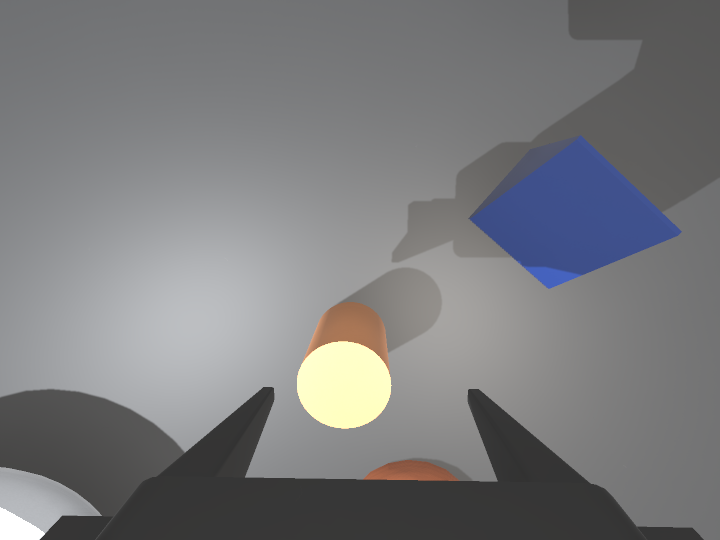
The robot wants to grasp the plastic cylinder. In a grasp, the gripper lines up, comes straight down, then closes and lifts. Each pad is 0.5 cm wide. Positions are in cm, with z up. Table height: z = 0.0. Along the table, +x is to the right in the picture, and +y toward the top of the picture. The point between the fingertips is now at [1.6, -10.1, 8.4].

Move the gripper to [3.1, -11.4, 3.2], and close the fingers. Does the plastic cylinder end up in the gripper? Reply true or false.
false

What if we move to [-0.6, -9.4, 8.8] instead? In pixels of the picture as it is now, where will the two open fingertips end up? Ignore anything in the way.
[196, 378] and [397, 379]

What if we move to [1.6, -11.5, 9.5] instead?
[266, 457] and [475, 460]

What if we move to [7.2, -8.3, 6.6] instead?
[447, 319] and [624, 320]
